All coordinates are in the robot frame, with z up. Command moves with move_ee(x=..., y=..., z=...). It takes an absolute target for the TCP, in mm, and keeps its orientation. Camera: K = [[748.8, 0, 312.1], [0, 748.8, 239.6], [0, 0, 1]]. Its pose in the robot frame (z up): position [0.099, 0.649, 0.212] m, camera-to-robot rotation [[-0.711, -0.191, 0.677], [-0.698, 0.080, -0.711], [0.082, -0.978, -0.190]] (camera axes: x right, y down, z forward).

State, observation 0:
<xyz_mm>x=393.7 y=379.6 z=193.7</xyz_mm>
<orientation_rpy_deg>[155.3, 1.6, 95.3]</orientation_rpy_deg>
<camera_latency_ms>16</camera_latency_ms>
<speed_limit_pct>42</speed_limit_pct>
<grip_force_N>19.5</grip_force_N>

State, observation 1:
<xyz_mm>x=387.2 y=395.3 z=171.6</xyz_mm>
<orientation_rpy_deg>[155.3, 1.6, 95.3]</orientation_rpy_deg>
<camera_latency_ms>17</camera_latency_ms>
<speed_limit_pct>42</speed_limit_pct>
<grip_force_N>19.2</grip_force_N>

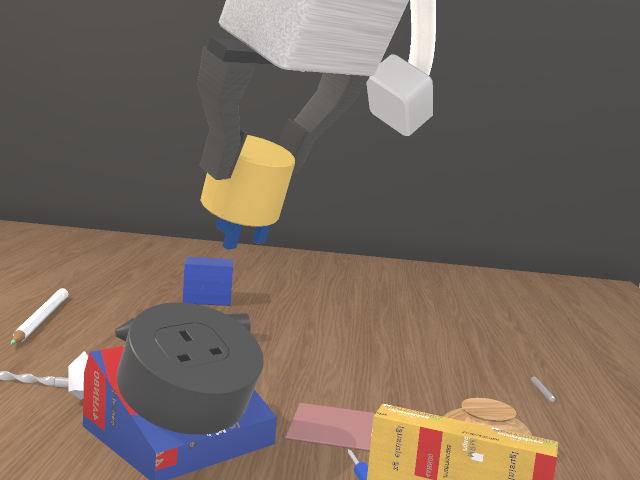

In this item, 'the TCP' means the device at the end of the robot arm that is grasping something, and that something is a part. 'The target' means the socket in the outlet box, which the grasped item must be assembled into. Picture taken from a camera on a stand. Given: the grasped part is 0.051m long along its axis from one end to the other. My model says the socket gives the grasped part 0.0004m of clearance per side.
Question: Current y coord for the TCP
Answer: 395.3 mm
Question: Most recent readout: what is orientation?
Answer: [155.3, 1.6, 95.3]
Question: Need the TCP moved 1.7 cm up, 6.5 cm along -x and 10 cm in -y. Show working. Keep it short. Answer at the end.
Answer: Now at x=387.2 y=395.3 z=171.6
Move by x=-65.0 y=-100.0 z=17.0
x: 387.2 - 65.0 = 322.2
y: 395.3 - 100.0 = 295.3
z: 171.6 + 17.0 = 188.6
Final answer: move_ee(x=322.2, y=295.3, z=188.6)
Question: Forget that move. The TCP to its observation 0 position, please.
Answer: move_ee(x=393.7, y=379.6, z=193.7)
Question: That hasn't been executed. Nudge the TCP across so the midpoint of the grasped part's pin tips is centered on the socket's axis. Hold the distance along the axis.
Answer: move_ee(x=390.1, y=394.5, z=172.8)
